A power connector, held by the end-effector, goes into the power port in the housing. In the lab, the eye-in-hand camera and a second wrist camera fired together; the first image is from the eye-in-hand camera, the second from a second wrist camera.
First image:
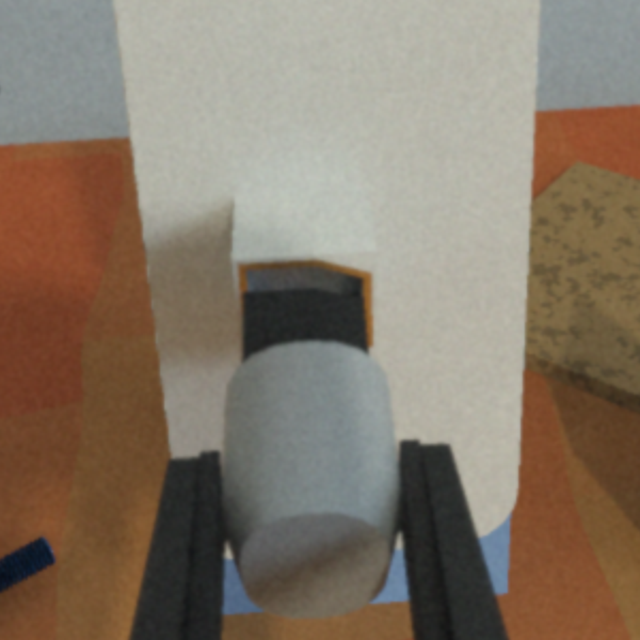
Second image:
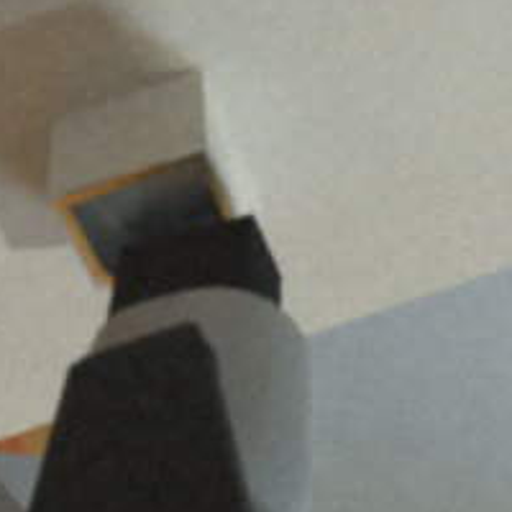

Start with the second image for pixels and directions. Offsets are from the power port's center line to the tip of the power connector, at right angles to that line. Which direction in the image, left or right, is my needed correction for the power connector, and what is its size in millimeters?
Left, 5.1 mm
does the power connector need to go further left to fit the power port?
yes
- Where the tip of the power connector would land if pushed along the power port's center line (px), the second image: [208, 217]
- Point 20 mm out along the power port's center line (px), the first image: [311, 421]
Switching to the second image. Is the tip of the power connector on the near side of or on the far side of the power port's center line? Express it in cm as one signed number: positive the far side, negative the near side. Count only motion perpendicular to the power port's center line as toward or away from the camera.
-0.21
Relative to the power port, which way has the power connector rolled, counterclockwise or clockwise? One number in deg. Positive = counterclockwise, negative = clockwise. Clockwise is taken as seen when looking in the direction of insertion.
-1
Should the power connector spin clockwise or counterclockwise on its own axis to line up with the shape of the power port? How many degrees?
1 degree counterclockwise
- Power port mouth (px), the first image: [307, 313]
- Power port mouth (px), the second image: [159, 236]
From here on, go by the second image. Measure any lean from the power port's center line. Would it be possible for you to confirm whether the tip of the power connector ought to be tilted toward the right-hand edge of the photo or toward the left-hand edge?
It ought to be tilted toward the left-hand edge.
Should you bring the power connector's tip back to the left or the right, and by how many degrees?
The left, 7°
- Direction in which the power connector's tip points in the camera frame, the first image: [-0.08, -0.58, 0.81]
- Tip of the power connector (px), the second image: [212, 281]
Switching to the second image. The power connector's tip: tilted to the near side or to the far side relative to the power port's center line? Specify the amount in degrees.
2 degrees to the near side
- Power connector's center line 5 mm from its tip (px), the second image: [207, 315]
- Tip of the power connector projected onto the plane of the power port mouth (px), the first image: [303, 277]
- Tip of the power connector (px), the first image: [305, 330]
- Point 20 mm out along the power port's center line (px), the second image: [161, 364]
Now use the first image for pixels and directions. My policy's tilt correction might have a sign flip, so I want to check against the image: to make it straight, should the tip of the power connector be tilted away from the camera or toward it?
The tip should be tilted away from the camera.
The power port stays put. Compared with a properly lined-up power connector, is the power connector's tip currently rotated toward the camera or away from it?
The tip is rotated 7° toward the camera.
